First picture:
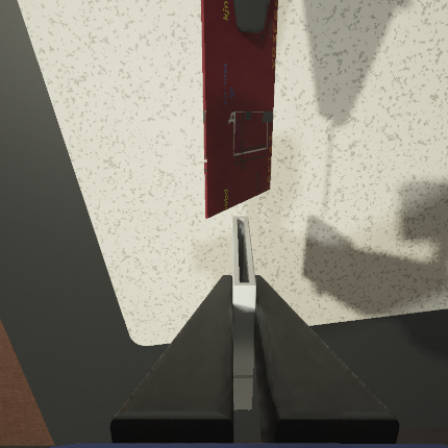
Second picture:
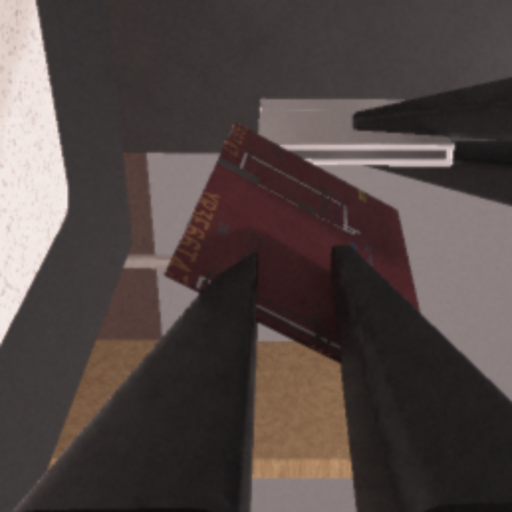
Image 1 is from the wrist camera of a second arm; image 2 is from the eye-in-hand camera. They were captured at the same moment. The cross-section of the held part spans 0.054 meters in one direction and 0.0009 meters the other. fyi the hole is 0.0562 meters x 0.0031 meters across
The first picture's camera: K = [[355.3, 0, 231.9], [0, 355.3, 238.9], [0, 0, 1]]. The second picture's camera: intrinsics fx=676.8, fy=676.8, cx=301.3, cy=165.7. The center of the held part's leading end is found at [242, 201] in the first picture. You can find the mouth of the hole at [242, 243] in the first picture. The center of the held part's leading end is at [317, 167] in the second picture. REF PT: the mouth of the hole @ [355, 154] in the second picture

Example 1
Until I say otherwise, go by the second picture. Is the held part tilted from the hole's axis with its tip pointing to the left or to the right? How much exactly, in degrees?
Right, 4.3°
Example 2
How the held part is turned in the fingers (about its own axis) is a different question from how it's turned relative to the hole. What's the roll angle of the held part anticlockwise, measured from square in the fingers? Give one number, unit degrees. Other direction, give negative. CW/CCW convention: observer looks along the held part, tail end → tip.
-28.3
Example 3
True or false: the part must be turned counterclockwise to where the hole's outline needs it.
True
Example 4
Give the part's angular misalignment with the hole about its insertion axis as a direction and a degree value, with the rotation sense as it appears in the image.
clockwise 28.3 deg
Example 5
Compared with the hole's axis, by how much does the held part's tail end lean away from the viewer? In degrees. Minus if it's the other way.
-1.2
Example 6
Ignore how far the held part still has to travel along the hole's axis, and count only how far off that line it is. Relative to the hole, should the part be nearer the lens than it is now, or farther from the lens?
Farther
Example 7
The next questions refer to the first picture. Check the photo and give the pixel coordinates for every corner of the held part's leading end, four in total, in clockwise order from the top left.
[207, 217], [267, 190], [269, 190], [209, 217]
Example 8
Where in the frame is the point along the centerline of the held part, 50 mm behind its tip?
[245, 61]
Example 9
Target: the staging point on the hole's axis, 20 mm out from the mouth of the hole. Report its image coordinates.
[243, 192]
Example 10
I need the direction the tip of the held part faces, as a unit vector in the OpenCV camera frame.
[-0.01, 0.94, 0.34]
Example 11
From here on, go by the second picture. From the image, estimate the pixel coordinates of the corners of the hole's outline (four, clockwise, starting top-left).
[263, 149], [446, 150], [445, 159], [263, 159]
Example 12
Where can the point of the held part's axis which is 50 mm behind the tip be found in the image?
[312, 247]
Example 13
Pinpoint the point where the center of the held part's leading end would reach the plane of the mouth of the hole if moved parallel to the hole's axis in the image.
[315, 153]
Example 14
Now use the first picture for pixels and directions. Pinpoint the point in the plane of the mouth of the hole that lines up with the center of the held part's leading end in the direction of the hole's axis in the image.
[242, 231]
